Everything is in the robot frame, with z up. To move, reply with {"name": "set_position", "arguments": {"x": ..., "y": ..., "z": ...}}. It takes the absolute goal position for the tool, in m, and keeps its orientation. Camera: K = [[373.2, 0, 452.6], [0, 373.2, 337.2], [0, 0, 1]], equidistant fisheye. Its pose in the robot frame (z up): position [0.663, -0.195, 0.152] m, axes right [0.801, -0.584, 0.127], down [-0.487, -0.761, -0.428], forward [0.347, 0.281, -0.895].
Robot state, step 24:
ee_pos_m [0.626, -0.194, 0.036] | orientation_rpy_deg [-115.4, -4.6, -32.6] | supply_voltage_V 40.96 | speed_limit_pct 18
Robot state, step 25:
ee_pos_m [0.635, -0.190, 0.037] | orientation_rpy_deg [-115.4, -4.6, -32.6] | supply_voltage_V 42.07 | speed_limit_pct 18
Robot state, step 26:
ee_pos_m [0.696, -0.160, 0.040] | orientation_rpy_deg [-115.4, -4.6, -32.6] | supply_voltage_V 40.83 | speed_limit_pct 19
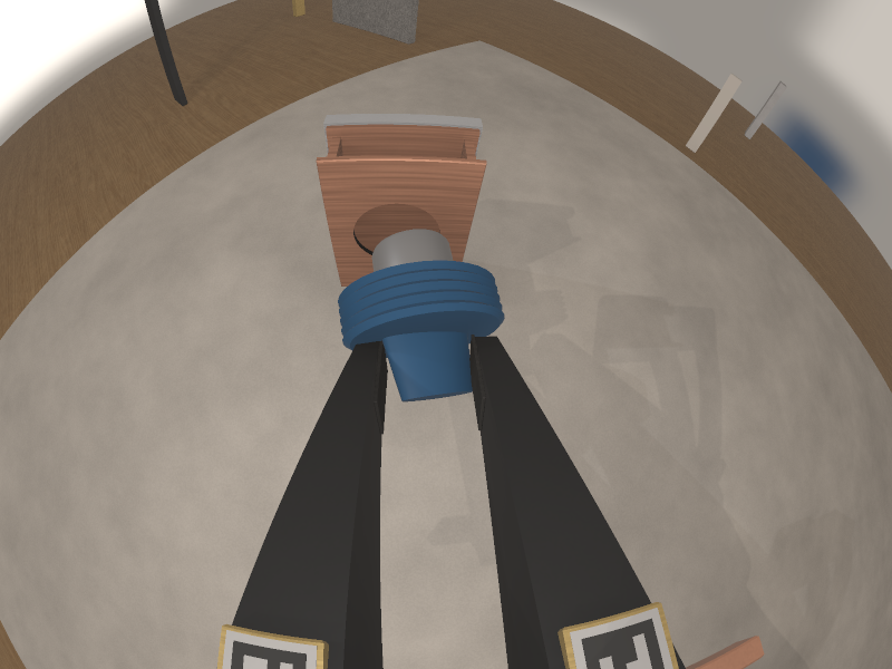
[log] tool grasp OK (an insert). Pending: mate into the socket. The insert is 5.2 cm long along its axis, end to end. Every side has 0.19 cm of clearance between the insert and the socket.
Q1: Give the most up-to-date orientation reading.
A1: [-115.4, -4.6, -32.6]
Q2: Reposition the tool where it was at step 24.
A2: {"name": "set_position", "arguments": {"x": 0.626, "y": -0.194, "z": 0.036}}
